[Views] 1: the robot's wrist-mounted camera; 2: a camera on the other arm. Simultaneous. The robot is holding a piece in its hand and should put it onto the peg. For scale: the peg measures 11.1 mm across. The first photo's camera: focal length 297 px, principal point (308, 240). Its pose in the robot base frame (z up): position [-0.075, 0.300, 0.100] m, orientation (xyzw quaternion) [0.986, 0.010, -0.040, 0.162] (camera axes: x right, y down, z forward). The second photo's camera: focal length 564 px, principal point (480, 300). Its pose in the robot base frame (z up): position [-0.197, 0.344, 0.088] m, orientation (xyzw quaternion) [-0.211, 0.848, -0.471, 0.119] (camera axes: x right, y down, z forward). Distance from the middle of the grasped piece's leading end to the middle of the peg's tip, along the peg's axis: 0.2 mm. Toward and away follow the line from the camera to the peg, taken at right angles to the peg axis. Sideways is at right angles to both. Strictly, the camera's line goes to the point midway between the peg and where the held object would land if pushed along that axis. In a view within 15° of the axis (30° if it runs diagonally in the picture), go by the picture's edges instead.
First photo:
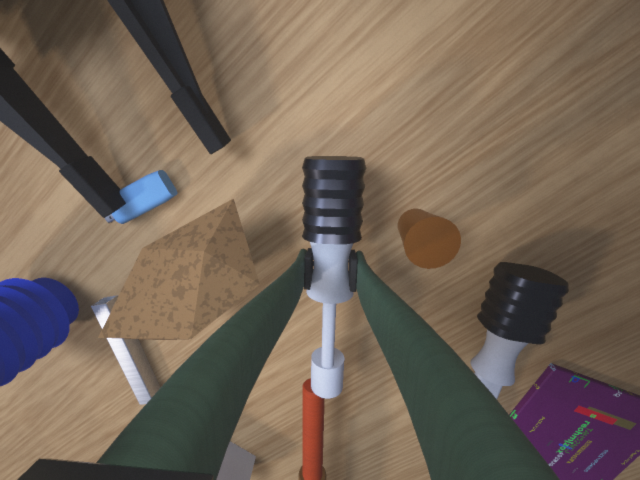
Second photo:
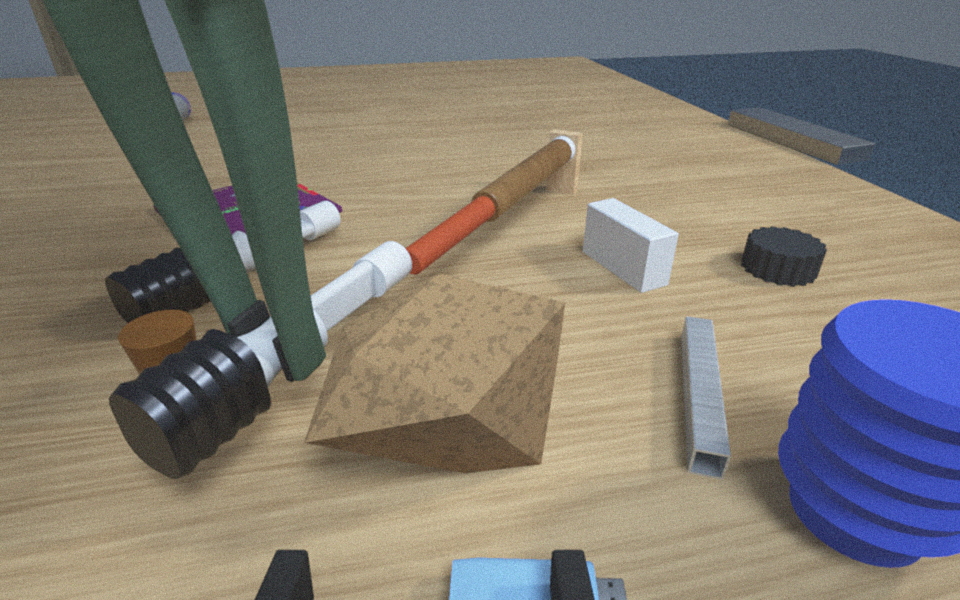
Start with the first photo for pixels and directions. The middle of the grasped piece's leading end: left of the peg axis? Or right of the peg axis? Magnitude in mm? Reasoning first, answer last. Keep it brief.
Leading end at (326, 385), peg at (313, 385)
Gap along the axis ≈ 0.2 mm
Pushed straight on, it lands at (326, 386)
Its miss has a component of 13.1 px right
Scale that way ≈ 2.05 px/mm
Offset = 13.1 / 2.05 = 6.4 mm
=> right, 6.4 mm
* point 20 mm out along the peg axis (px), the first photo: (314, 351)
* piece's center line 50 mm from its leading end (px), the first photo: (329, 294)
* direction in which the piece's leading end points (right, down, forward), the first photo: [-0.01, 0.95, 0.32]
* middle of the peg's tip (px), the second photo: (409, 262)
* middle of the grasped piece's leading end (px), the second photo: (395, 259)
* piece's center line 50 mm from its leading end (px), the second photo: (306, 323)
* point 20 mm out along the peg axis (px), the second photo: (378, 286)
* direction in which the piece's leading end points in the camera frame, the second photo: [0.47, -0.47, 0.75]
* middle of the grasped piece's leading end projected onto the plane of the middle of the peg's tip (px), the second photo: (396, 259)
